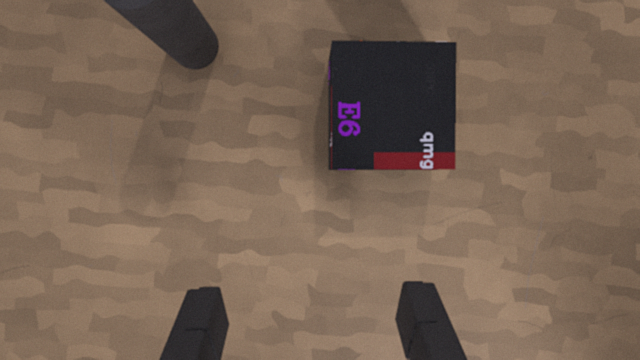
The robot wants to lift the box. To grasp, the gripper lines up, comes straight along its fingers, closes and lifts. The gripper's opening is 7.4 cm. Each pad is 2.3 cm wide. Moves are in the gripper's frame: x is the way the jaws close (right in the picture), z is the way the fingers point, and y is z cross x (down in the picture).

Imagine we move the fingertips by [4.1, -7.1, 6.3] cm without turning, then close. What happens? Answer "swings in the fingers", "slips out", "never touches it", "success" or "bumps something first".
success

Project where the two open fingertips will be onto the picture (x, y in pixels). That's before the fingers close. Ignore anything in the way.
[317, 96] and [468, 95]
